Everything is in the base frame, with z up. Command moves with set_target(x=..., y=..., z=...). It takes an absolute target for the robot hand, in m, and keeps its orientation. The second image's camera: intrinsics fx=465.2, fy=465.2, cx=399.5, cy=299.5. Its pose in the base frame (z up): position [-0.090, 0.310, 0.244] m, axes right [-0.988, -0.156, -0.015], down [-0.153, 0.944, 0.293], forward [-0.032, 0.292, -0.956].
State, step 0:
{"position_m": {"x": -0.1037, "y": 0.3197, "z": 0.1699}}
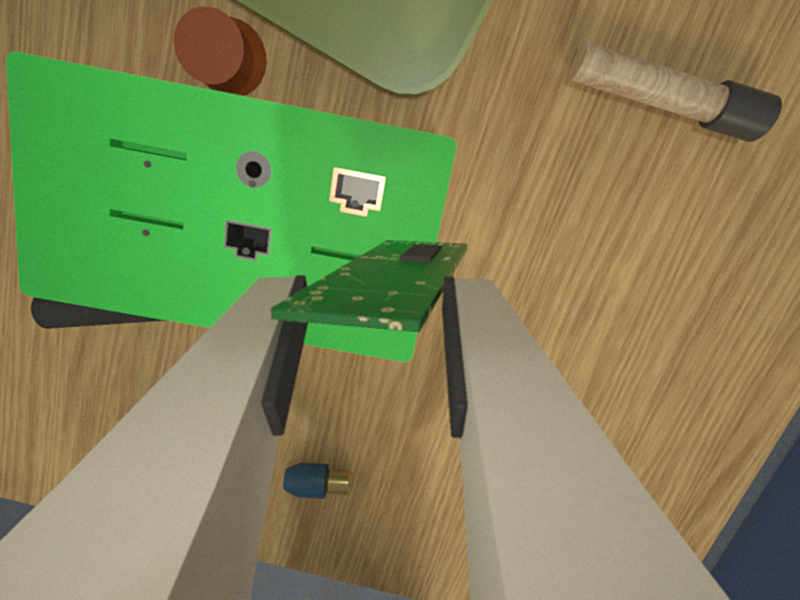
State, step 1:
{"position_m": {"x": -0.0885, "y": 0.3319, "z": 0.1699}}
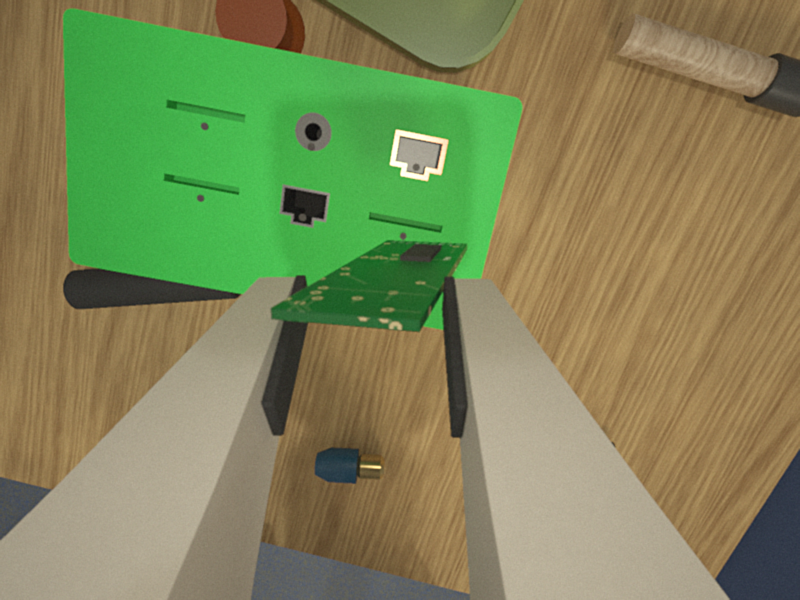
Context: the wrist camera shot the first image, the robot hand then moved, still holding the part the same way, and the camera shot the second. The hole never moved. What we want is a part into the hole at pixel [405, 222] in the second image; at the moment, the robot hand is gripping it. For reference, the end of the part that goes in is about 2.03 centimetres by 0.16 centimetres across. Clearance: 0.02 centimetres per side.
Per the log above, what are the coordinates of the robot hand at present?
{"x": -0.0885, "y": 0.3319, "z": 0.1699}
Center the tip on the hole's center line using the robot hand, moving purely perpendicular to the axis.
set_target(x=-0.0827, y=0.3293, z=0.1699)
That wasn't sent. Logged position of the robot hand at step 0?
{"x": -0.1037, "y": 0.3197, "z": 0.1699}
